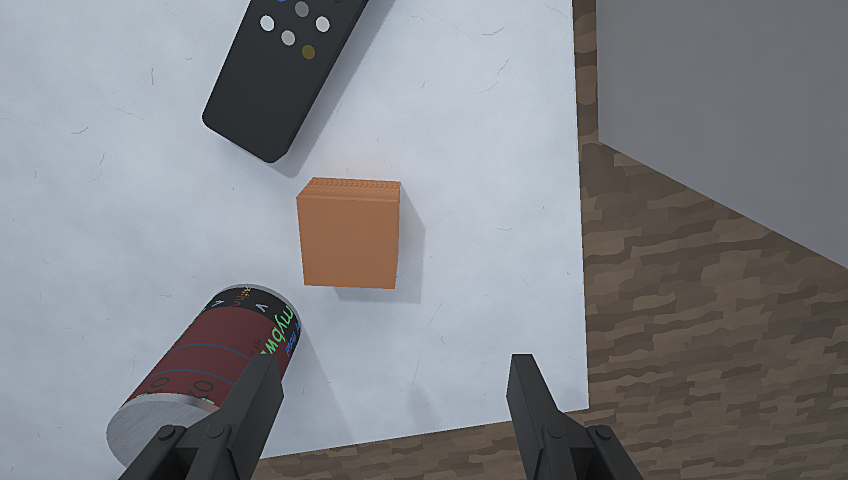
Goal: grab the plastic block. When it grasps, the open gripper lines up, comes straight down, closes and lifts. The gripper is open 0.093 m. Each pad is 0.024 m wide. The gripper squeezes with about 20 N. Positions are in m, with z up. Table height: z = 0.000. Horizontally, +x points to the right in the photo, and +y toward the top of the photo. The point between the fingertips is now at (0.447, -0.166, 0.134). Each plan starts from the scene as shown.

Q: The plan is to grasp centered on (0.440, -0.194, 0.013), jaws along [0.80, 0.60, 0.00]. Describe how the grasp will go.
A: It slips out as the fingers close.

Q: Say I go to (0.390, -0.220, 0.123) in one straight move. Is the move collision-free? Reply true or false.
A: true

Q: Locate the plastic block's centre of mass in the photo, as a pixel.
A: (353, 232)

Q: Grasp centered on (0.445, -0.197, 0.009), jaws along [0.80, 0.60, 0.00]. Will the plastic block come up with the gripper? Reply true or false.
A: false

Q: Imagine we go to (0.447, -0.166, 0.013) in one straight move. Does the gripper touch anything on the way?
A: Yes.

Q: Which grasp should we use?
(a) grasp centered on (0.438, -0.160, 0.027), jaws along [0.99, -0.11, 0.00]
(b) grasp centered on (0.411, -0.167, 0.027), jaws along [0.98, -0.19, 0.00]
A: (b)

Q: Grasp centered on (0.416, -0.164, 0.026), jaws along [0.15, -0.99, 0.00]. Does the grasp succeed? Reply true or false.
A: true

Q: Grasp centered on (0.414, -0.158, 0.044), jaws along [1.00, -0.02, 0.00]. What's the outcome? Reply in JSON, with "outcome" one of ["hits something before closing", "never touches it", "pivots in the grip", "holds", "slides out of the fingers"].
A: {"outcome": "never touches it"}

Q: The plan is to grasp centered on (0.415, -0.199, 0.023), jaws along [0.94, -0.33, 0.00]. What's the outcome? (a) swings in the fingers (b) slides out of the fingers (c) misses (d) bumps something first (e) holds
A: b

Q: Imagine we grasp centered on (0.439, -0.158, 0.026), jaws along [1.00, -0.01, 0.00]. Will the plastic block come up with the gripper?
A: No.

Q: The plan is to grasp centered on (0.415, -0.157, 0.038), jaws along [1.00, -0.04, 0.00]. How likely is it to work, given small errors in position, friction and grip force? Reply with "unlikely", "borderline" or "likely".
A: borderline
